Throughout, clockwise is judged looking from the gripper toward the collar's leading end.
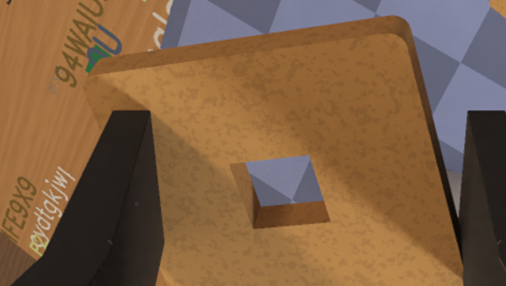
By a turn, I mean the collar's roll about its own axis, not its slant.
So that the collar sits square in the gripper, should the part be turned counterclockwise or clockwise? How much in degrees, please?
clockwise, 15°

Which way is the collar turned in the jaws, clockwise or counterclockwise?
counterclockwise
